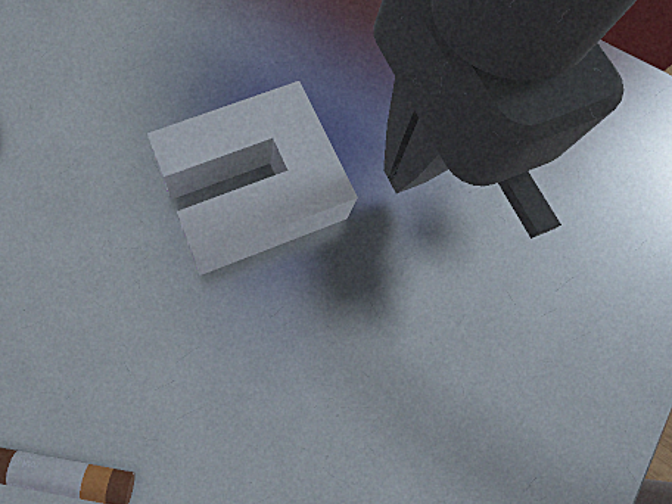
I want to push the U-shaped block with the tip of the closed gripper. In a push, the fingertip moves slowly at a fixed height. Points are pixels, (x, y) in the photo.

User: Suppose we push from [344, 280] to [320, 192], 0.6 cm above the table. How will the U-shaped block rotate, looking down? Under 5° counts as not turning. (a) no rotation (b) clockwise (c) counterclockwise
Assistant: c
